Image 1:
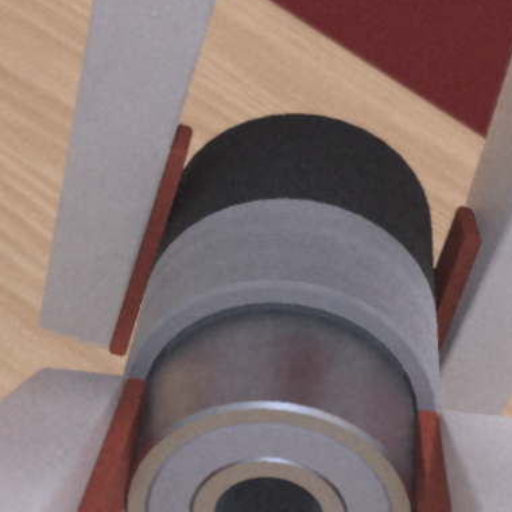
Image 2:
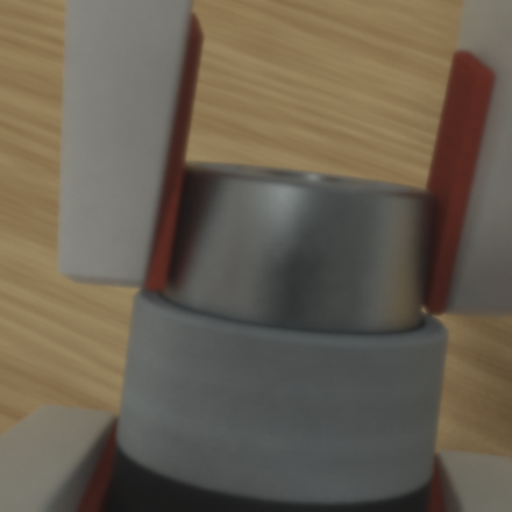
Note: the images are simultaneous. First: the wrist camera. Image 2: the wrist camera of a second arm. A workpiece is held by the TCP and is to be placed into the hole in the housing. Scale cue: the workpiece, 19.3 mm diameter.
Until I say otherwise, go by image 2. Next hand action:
It's lined up and straight, so guide it straight in.
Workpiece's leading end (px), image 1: [279, 418]
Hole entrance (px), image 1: [279, 414]
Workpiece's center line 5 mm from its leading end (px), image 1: [274, 468]
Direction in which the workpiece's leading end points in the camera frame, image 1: [0.05, -0.43, 0.90]
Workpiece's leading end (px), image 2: [291, 303]
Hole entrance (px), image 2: [292, 306]
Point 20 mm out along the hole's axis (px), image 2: [324, 38]
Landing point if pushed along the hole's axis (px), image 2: [291, 305]
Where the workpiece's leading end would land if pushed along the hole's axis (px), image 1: [280, 416]
